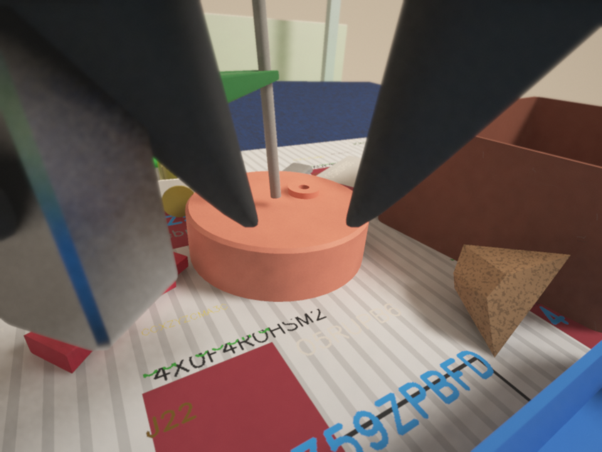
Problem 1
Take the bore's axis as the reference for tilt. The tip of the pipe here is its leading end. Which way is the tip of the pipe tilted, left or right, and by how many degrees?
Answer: Right, 6 degrees
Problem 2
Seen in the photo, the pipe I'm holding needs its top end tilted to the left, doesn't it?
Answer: No
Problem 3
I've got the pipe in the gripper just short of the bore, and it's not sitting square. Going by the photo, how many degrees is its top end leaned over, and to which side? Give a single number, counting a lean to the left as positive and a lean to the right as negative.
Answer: 6°
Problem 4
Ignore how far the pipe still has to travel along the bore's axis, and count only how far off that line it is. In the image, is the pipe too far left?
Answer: Yes
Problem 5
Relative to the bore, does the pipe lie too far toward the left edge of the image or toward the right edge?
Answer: It lies too far toward the left edge.
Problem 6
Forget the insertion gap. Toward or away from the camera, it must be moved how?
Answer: Away from the camera
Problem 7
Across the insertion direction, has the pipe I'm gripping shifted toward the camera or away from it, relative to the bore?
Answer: It has shifted toward the camera.
